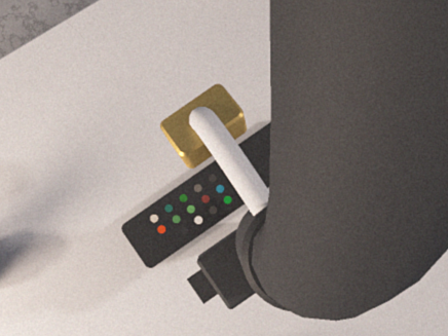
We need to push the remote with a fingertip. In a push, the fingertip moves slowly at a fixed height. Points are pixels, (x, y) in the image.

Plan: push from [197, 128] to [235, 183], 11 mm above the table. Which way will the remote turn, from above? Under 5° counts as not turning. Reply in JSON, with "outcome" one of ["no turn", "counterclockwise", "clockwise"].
{"outcome": "clockwise"}
